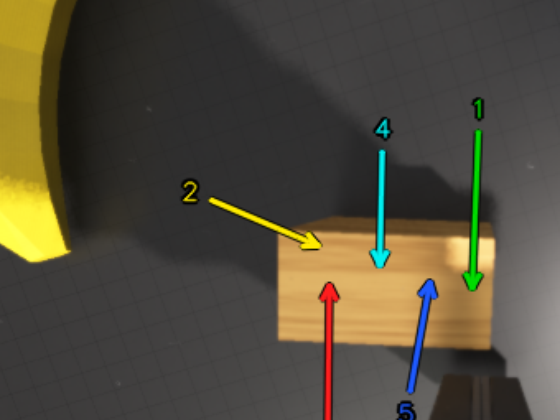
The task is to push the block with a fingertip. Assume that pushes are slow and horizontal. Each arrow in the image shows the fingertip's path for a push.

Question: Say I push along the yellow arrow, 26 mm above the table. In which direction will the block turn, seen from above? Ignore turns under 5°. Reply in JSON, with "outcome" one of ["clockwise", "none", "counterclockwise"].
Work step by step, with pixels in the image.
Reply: The push goes from [211, 200] to [317, 245].
In the image, it goes mostly right.
The center of mass is at [399, 272]. Projected to the push's height, it's at [393, 280].
The push's line passes through the center of mass.
Pushing right, through the center of mass, slides it with almost no turn.
Answer: {"outcome": "none"}
